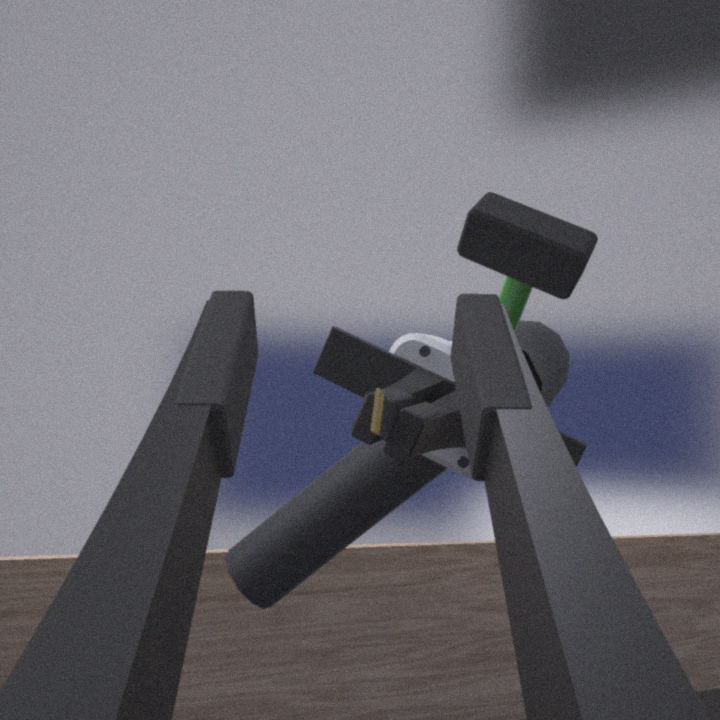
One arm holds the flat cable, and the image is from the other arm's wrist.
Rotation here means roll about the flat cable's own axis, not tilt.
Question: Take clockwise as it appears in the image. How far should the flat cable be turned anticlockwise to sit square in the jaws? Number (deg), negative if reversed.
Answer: -19.7

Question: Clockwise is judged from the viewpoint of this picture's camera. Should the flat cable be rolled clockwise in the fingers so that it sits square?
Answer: Yes
